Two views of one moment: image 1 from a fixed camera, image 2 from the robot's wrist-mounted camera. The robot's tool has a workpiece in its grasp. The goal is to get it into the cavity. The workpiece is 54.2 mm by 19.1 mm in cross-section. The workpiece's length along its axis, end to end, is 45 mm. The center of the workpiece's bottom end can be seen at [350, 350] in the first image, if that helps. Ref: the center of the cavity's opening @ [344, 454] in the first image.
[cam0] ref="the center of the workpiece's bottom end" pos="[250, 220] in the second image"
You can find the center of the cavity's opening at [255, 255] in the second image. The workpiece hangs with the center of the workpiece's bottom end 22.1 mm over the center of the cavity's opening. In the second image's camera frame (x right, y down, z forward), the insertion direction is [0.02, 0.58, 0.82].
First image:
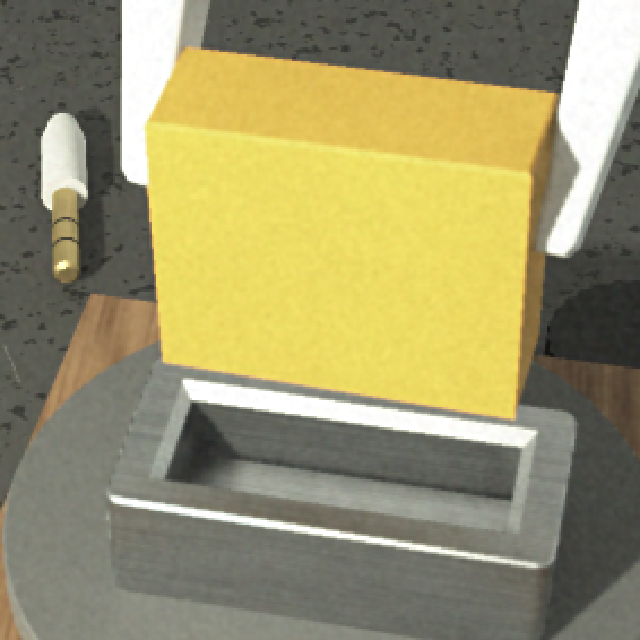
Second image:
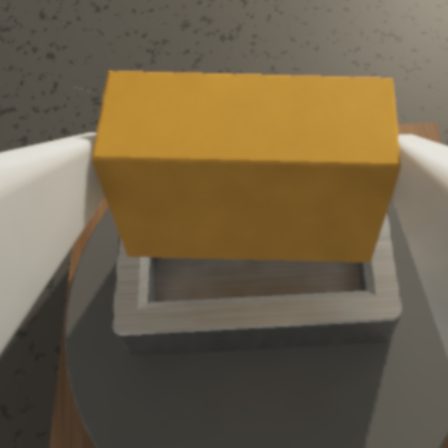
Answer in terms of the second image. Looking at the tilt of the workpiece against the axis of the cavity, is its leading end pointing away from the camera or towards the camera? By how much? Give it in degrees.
Towards, 1°

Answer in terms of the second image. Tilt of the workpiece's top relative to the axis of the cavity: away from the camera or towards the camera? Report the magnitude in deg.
Away, 1°

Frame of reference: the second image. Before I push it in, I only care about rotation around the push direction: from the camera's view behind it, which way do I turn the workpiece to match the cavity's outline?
Counterclockwise

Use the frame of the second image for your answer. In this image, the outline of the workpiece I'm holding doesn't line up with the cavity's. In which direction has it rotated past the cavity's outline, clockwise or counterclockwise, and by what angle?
Clockwise, 4°.

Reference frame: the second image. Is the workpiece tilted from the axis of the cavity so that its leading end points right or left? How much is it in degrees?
Left, 2°

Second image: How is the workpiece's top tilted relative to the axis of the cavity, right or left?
Right
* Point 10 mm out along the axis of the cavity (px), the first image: [346, 408]
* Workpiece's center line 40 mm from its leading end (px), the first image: [349, 137]
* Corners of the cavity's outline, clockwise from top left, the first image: [192, 389], [523, 437], [507, 523], [163, 471]
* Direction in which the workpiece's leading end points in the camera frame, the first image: [0.07, 0.68, 0.73]
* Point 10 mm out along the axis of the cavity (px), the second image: [253, 240]
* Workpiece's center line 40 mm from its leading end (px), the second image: [248, 130]
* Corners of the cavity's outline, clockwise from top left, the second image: [150, 224], [358, 213], [367, 288], [146, 300]
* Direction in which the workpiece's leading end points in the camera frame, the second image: [-0.02, 0.60, 0.80]
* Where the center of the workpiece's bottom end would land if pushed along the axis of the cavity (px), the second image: [254, 254]
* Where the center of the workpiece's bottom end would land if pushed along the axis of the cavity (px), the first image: [345, 455]

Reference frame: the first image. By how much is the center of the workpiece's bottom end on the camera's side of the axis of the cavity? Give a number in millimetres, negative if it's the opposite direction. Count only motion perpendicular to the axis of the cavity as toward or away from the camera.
0.2
